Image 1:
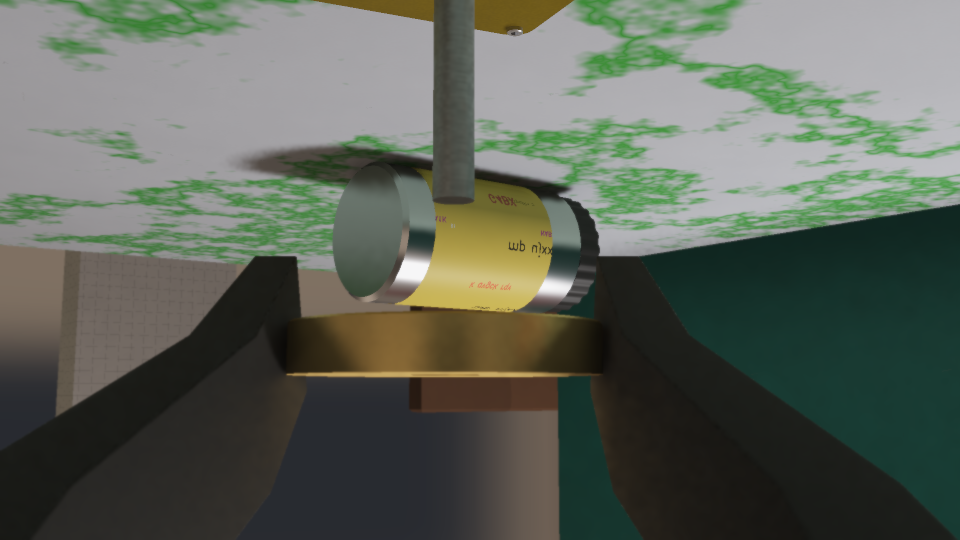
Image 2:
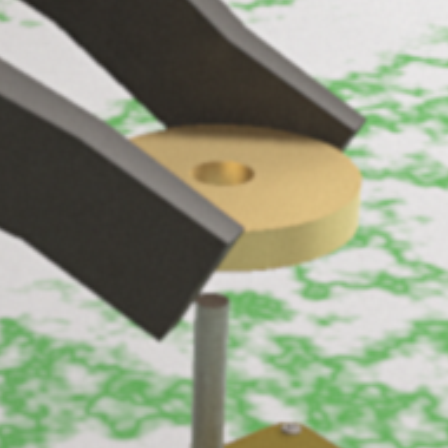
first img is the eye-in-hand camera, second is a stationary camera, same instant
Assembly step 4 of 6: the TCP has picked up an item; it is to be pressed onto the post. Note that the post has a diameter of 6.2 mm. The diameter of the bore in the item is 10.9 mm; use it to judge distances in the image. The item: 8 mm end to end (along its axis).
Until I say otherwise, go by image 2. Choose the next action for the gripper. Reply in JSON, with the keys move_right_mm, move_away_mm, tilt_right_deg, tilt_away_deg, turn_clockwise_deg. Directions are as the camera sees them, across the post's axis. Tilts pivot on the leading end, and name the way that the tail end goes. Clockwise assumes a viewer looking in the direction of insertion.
{"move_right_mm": -1.0, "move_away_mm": 1.7, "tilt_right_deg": 0, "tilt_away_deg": 0, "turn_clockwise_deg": 0}
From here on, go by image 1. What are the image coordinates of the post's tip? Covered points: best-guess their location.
(453, 200)
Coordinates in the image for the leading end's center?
(445, 323)
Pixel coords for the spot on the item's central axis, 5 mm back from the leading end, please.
(445, 357)
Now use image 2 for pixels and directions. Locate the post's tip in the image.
(212, 300)
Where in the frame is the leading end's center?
(220, 213)
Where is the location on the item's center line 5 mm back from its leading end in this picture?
(221, 186)
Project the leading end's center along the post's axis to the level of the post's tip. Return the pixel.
(217, 304)
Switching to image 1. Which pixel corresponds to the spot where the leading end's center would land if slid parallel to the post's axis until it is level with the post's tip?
(446, 202)
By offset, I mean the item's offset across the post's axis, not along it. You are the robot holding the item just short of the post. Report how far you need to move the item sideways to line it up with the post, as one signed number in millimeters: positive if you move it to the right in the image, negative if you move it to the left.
+1.1 mm
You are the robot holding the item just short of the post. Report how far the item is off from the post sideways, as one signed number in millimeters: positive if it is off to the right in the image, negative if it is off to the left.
-1.1 mm
